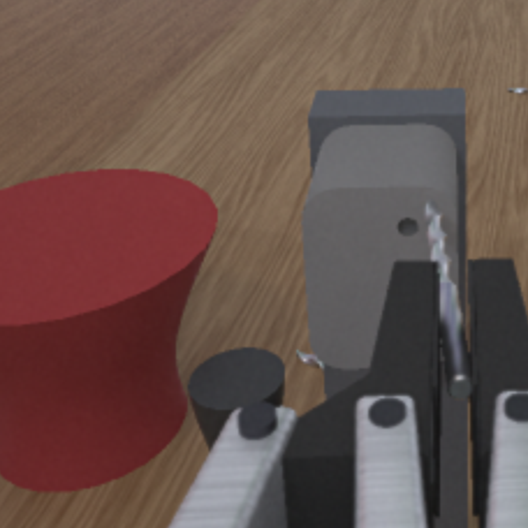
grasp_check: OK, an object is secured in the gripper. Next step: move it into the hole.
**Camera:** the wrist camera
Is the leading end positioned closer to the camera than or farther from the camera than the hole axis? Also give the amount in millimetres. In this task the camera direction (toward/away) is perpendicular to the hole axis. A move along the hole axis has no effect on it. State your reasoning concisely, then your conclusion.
Leading end at (432, 207), hole at (407, 227)
Gap along the axis ≈ 0.8 mm
Pushed straight in, it lands at (433, 205)
Its miss has a component of 22.5 px closer to the camera
Scale that way ≈ 4.4 px/mm
Offset = 22.5 / 4.4 = 5.1 mm
=> 5.1 mm closer

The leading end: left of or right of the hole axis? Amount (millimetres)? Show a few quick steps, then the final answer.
Leading end at (432, 207), hole at (407, 227)
Gap along the axis ≈ 0.8 mm
Pushed straight in, it lands at (433, 205)
Its miss has a component of 23.9 px right
Scale that way ≈ 4.97 px/mm
Offset = 23.9 / 4.97 = 4.8 mm
=> 4.8 mm right

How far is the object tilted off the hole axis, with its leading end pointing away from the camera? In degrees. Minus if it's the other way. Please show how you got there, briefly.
If it were straight, the object would be seen about 29° from end-on
It's seen about 24° from end-on
Its rear end leans 29 - 24 = 5° closer to the camera, so its leading end points farther from the camera
=> 5

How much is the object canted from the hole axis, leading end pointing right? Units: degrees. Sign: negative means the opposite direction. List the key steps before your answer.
Leading end at (432, 207)
50 mm back along its center line: (454, 345)
If it were straight, that would be at (428, 370)
The difference has a component of 24.4 px right
At about 6.62 px/mm, that's 24.4 / 6.62 = 3.7 mm
Its rear end leans asin(3.7 / 50) = 4° that way, so its leading end points left
=> -4
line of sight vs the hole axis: 30°
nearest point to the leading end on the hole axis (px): (407, 229)
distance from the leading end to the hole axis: 7.0 mm
